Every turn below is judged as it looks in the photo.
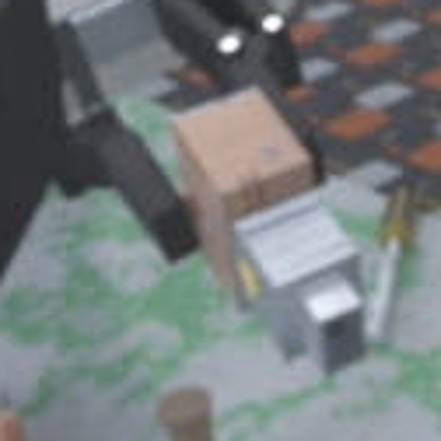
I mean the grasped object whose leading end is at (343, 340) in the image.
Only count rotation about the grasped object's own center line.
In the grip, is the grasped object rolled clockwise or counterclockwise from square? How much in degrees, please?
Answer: Clockwise, 7.6°
